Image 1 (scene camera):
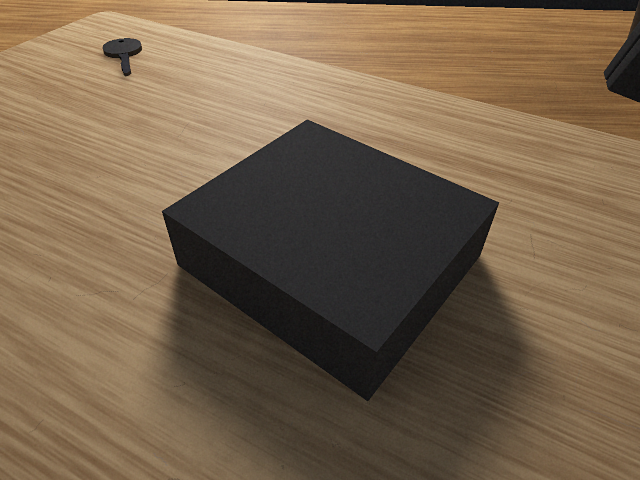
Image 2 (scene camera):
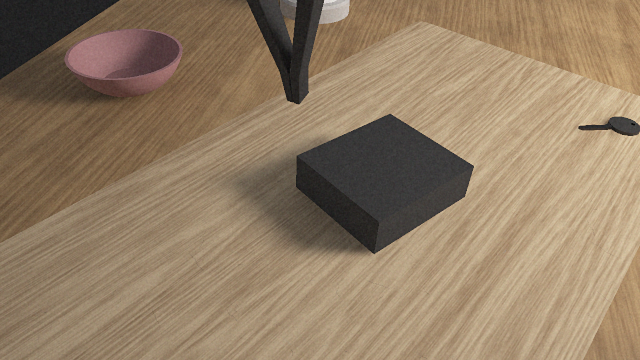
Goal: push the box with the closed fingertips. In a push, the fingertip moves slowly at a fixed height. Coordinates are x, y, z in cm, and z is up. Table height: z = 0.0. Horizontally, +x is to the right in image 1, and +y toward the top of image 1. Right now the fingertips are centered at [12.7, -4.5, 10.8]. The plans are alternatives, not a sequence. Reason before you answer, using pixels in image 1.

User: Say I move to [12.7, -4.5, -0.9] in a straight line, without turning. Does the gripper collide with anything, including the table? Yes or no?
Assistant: Path of the gripper's tip: [633, 91] to [482, 387]
Height above the table: 10.8 cm to -0.9 cm
After 10.8 cm, a finger hits the table at [504, 389].
Answer: Yes

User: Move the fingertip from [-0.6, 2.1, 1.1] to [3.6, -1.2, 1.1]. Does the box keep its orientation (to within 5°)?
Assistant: Center of mass: [332, 235]
Path: [152, 222] to [238, 281]
Looking along the push, its line passes 3.9 cm right of the center of mass.
Pushing on the right turns it counterclockwise.
Answer: No
